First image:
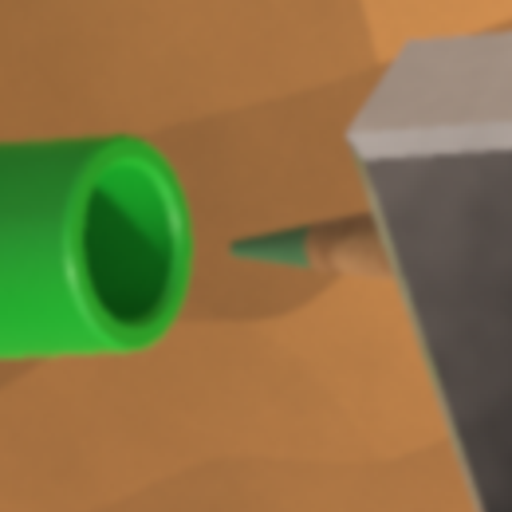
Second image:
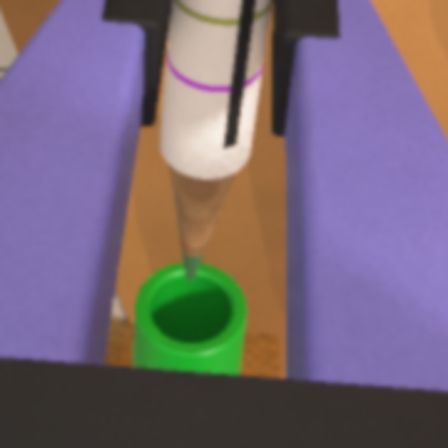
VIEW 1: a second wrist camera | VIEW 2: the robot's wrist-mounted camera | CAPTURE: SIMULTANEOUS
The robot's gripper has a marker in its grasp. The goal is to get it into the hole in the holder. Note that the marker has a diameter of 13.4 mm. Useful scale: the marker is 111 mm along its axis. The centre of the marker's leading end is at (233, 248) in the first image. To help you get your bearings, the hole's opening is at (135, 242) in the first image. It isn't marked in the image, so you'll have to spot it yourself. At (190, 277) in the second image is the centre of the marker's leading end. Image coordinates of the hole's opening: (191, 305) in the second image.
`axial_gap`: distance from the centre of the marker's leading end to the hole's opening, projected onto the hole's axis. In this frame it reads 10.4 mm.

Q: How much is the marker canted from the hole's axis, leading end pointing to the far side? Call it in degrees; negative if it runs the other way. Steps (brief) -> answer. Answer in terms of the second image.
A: If it were straight, the marker would be seen about 39° from end-on
It's seen about 39° from end-on
Its rear end leans 39 - 39 = 0°
=> 0

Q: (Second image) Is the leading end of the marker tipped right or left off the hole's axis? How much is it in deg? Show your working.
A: Leading end at (190, 277)
50 mm back along its center line: (217, 37)
If it were straight, that would be at (207, 35)
The difference has a component of 10.4 px right
At about 7.29 px/mm, that's 10.4 / 7.29 = 1.4 mm
Its rear end leans asin(1.4 / 50) = 2° that way, so its leading end points left
=> 2° left

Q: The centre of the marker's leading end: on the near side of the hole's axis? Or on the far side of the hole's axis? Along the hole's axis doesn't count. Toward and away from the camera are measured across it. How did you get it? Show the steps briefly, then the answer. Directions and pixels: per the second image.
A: The second image: leading end at (190, 277), hole at (191, 305)
The first image: leading end at (233, 248), hole at (135, 242)
Let g be the gap along the axis, d the offset away from the second image's camera, and s the offset to the right in the second image
s ≈ -0.5 mm
In the second image it looks 4.3 mm out along the axis: 0.61 g + 0.79 d = 4.3
In the first image it looks 7.6 mm out along the axis: 0.85 g + 0.44 d + 0.29 s = 7.6
Solving: g = 10.5 mm, d = -2.7 mm
=> Near side
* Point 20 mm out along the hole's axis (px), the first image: (352, 229)
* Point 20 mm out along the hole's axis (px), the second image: (196, 224)
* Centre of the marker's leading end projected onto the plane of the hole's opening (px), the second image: (187, 318)
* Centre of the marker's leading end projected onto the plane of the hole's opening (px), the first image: (119, 255)
